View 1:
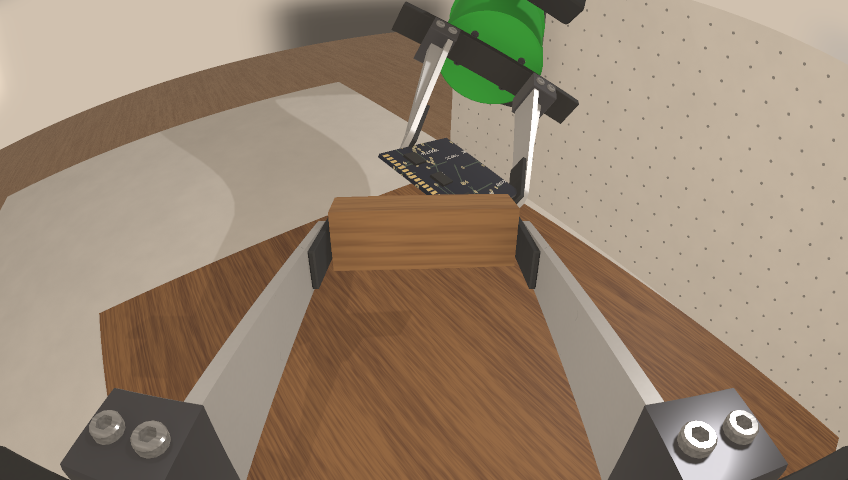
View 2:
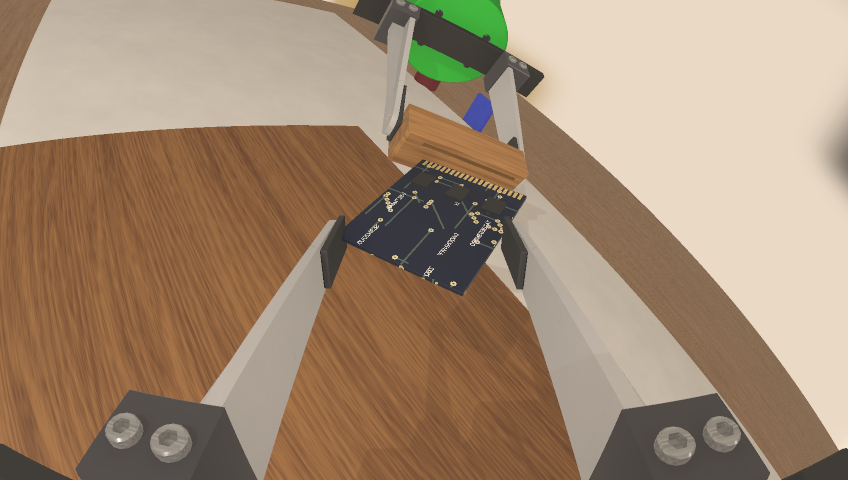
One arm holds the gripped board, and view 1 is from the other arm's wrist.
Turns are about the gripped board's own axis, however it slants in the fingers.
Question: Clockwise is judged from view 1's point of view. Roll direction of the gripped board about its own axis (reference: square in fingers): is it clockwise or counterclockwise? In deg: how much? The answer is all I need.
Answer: Counterclockwise, 3 deg
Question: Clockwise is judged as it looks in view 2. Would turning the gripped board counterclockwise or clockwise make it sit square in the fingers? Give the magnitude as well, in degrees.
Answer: Counterclockwise, 3 deg
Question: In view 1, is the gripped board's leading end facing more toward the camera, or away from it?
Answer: Toward
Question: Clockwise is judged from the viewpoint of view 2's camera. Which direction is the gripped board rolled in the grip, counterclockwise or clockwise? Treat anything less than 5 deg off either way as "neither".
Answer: neither
